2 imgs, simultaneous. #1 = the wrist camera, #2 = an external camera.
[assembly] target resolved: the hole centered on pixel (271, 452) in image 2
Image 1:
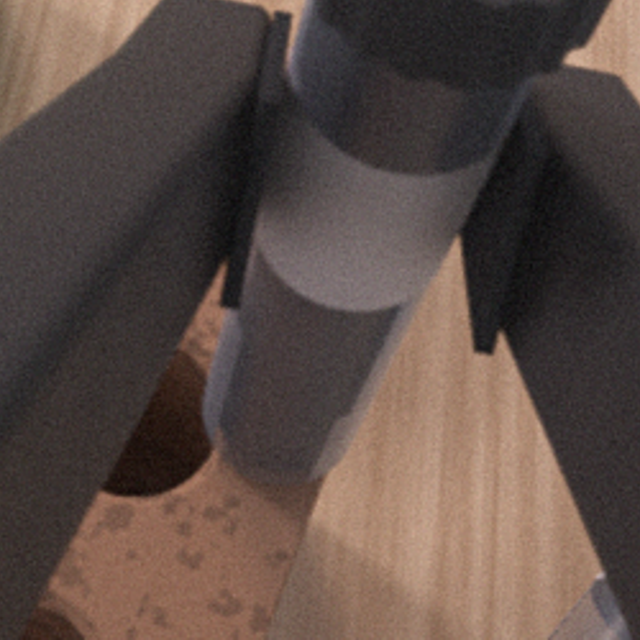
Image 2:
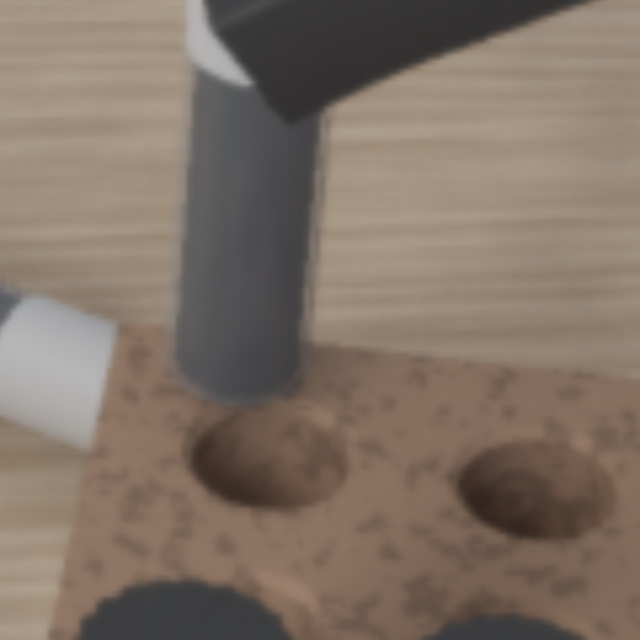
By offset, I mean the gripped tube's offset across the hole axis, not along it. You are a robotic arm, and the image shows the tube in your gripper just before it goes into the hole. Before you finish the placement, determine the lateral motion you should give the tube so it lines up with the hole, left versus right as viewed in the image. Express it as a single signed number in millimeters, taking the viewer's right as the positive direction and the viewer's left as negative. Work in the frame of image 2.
+5 mm
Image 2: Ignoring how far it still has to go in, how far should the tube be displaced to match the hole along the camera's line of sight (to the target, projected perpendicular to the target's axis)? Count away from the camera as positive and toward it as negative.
-16 mm
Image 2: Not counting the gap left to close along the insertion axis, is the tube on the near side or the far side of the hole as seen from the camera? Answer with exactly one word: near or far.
far
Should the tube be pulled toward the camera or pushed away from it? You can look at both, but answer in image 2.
pulled
